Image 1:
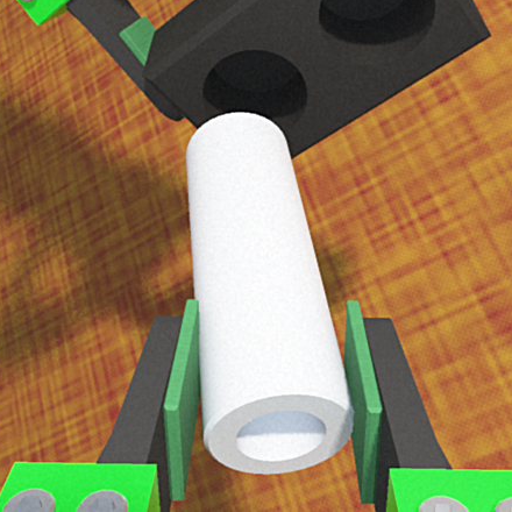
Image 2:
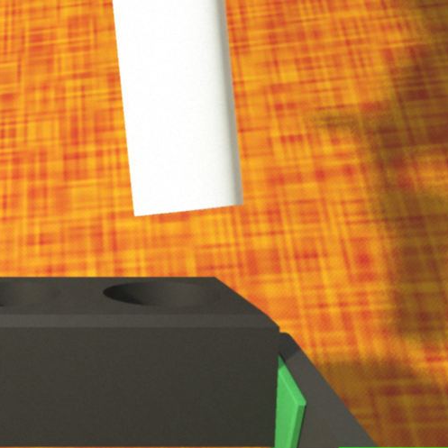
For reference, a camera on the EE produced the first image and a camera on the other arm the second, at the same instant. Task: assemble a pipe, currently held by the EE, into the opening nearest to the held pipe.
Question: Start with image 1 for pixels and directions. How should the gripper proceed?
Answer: Swing the pipe's tail end 7.6 deg to the left, pivoting on its tip. Shift the pipe 3.7 mm to the right and 5.1 mm toward the viewer. Then push it straight in.
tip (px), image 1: (237, 156)
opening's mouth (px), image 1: (254, 97)
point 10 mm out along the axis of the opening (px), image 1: (254, 118)
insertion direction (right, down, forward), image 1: [0.03, -0.65, 0.76]
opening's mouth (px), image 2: (161, 292)
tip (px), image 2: (188, 210)
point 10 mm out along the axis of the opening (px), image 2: (162, 251)
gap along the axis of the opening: 19.5 mm
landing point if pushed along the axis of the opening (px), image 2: (186, 291)
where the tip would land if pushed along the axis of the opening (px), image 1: (240, 112)

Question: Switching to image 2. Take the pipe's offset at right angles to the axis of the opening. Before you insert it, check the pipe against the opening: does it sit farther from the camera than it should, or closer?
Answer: Farther

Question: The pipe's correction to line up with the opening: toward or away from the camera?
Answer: Toward
